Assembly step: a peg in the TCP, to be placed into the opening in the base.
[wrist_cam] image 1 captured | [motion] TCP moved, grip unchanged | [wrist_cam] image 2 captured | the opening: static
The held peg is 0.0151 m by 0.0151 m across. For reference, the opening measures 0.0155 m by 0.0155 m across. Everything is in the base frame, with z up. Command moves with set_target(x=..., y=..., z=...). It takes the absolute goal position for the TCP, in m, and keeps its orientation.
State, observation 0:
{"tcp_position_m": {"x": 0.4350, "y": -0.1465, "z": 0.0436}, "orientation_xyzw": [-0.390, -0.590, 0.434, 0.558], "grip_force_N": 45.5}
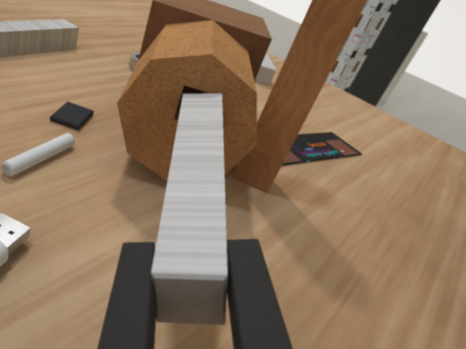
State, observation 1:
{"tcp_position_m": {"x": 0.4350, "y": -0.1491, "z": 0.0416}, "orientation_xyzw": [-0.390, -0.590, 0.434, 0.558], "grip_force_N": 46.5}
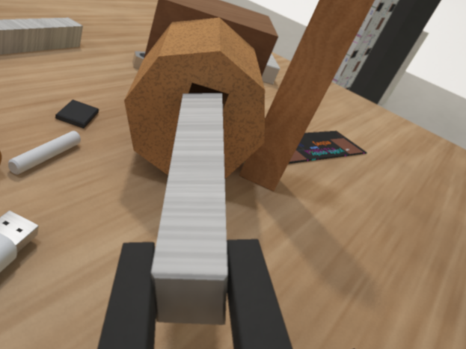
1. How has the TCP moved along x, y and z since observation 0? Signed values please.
{"x": 0.0000, "y": -0.0026, "z": -0.0020}
